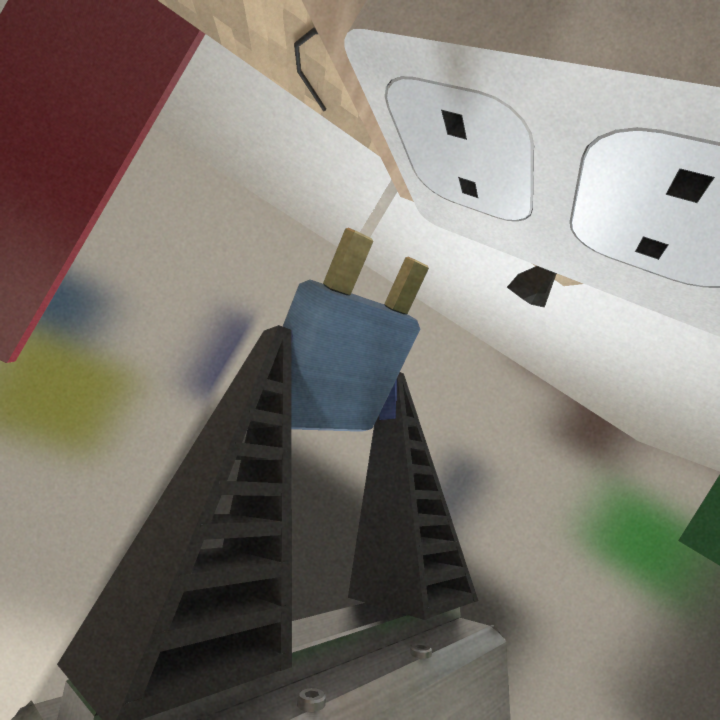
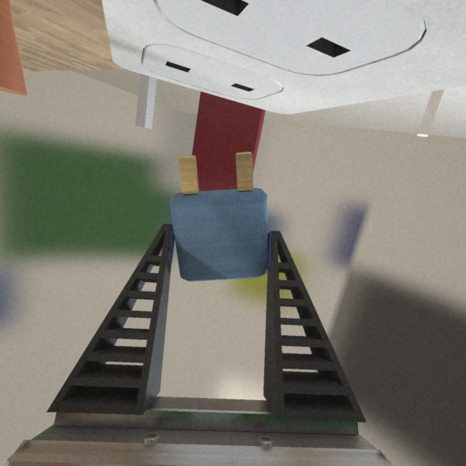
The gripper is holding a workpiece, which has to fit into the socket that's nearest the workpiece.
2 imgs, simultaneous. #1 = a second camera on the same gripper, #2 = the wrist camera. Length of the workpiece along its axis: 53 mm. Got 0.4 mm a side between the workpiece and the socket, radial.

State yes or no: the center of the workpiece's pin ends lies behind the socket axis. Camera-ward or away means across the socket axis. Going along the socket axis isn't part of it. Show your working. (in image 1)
Image 1: leading end at (391, 247), socket at (462, 159)
Image 2: leading end at (215, 153), socket at (211, 77)
Let g be the gap along the axis, d the offset away from image 1's camera, and s the offset to the right in image 1
s ≈ -3.8 mm
In image 1 it looks 25.4 mm out along the axis: 0.89 g + 0.47 d + 0.01 s = 25.4
In image 2 it looks 5.5 mm across the axis (right is positive): 0.73 d + 0.68 s = 5.5
Solving: g = 22.7 mm, d = 11.1 mm
So: yes
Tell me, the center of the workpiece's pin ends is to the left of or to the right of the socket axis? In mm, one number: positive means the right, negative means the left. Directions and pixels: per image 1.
-3.8
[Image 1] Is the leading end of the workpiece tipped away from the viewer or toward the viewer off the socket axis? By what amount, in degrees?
toward, 13°
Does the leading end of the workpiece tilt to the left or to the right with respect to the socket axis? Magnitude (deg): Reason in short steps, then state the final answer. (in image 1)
Leading end at (391, 247)
50 mm back along its center line: (318, 412)
If it were straight, that would be at (292, 413)
The difference has a component of 22.7 px to the right
At about 3.65 px/mm, that's 22.7 / 3.65 = 6.2 mm
Its tail end leans asin(6.2 / 50) = 7° that way, so its leading end points to the left
So: left, 7°
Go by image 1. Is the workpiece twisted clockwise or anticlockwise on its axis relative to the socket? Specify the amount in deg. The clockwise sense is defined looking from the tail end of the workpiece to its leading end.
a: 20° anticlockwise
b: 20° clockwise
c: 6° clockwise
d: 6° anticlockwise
a
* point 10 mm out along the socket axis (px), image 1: (439, 197)
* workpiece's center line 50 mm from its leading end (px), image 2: (224, 268)
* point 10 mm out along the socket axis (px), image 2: (207, 110)
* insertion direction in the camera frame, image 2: [0.18, -0.95, -0.26]
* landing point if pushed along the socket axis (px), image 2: (225, 89)
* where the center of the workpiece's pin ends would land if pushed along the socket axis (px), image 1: (437, 170)
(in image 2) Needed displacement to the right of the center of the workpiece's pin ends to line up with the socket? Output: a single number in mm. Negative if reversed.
-5.2
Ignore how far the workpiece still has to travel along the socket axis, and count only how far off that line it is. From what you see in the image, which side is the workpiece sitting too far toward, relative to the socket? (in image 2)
The right
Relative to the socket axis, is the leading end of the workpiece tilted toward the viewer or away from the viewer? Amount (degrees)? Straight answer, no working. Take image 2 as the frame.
toward, 4°
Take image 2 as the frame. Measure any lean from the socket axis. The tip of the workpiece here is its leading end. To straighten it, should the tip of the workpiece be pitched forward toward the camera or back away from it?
The tip should be pitched back away from the camera.
